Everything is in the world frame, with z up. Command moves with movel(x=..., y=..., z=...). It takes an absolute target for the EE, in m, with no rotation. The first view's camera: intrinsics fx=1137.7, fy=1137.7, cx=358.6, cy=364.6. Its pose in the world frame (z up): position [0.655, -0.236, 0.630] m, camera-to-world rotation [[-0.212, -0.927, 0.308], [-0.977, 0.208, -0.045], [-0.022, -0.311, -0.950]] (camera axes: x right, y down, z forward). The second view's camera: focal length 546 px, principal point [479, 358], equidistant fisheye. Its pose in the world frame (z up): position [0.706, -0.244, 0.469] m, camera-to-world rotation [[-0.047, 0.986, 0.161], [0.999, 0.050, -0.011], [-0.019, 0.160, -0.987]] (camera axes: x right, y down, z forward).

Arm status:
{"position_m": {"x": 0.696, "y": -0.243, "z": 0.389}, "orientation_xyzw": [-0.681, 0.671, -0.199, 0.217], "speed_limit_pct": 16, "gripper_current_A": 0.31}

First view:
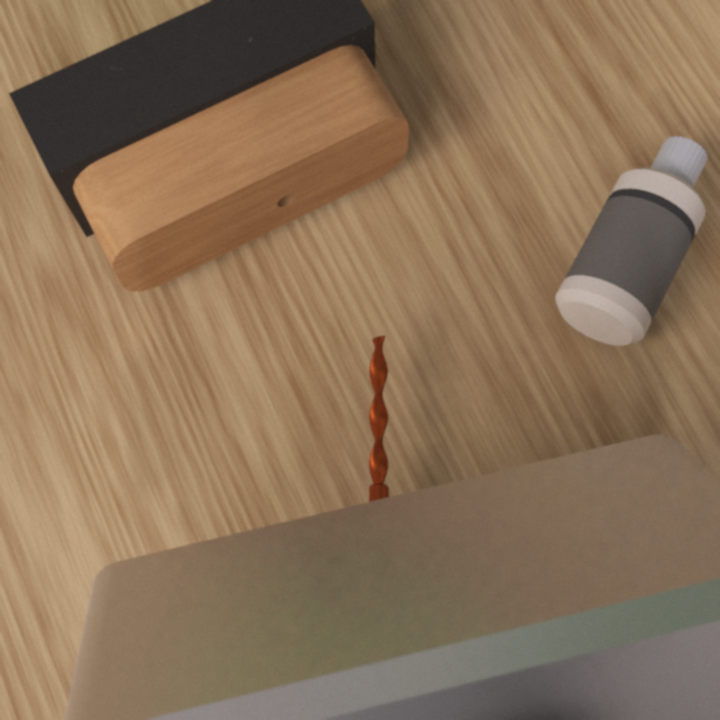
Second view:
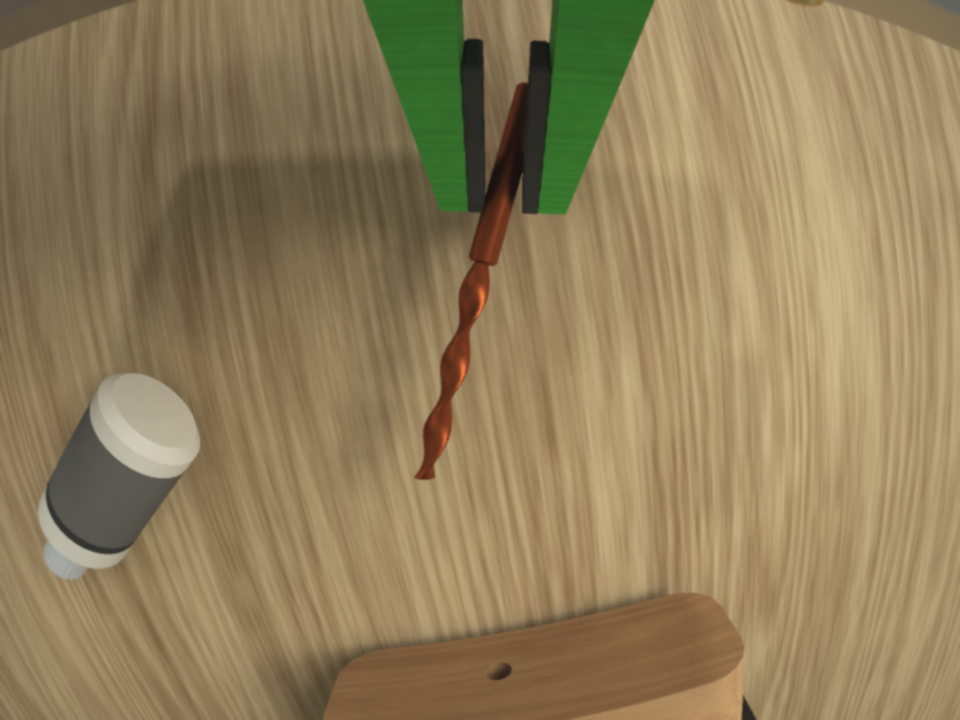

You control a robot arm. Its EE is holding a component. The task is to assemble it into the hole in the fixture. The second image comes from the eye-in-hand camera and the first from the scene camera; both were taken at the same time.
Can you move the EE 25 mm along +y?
movel(x=0.696, y=-0.218, z=0.389)

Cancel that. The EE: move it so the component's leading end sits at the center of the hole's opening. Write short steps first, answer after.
Now at {"x": 0.696, "y": -0.243, "z": 0.389}
Move by {"x": 0.037, "y": 0.014, "z": 0.002}
x: 0.696 + 0.037 = 0.733
y: -0.243 + 0.014 = -0.229
z: 0.389 + 0.002 = 0.391
So: movel(x=0.733, y=-0.229, z=0.391)
